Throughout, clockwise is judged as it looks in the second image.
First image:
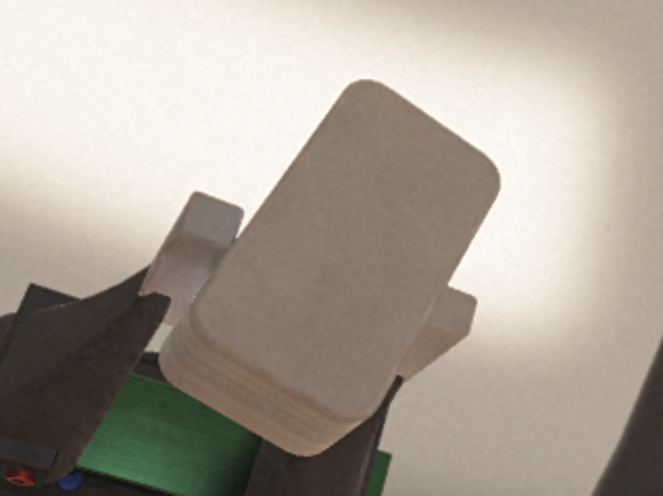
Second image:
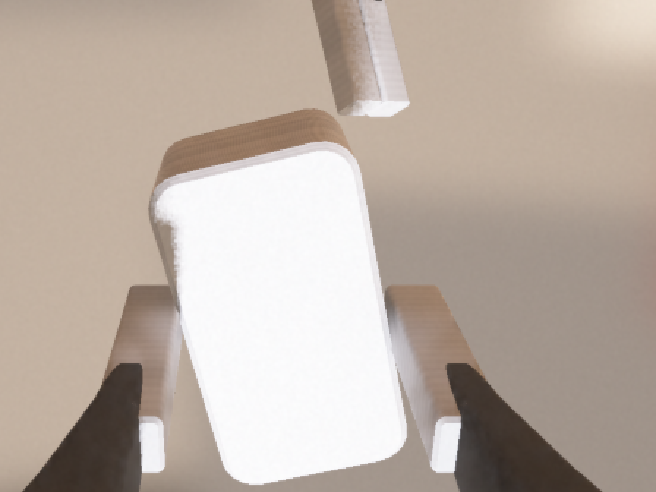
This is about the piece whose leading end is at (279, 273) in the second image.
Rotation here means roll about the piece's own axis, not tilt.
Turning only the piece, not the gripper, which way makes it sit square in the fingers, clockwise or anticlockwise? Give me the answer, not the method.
Clockwise
